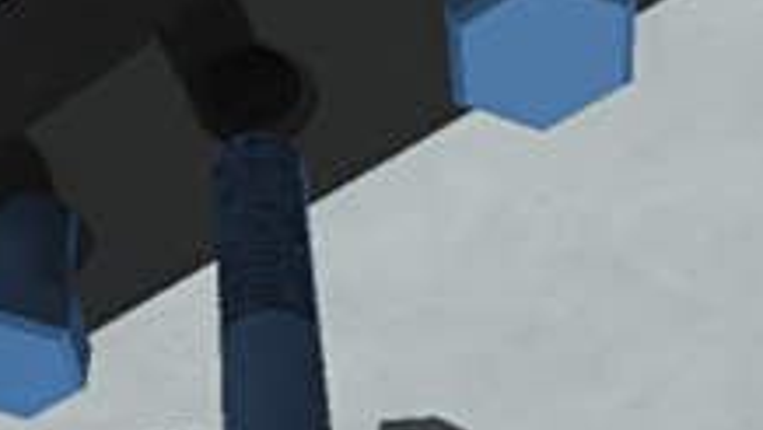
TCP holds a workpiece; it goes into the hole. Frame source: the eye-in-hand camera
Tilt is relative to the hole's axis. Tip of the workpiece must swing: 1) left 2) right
2
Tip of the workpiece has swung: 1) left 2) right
1
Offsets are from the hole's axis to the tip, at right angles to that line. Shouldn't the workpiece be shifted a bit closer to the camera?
Yes
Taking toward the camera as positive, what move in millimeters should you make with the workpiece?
4.1 mm
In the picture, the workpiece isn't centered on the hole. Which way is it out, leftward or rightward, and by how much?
Rightward, 0.9 mm
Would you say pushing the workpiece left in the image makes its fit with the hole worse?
No
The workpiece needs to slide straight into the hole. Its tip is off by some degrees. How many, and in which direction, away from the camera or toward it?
4 degrees, away from the camera.
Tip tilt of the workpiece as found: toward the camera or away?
As found, the tip is tilted 4° away from the camera.
